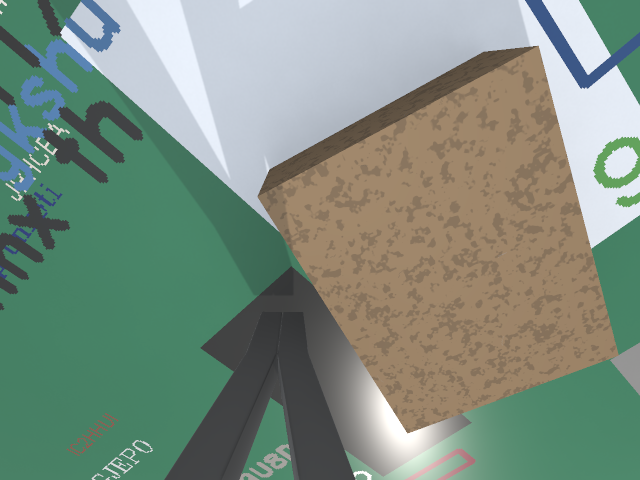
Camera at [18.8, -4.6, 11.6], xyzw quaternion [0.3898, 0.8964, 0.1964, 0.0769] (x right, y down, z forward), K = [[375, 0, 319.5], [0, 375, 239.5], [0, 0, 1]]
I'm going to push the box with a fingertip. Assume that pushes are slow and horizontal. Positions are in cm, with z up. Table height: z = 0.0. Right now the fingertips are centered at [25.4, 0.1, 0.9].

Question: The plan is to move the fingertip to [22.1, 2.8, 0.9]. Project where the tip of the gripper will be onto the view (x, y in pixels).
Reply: [405, 310]

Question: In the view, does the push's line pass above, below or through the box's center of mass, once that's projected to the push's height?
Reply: Below it

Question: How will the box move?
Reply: It slides, and turns counterclockwise by about 20° (seen from above).
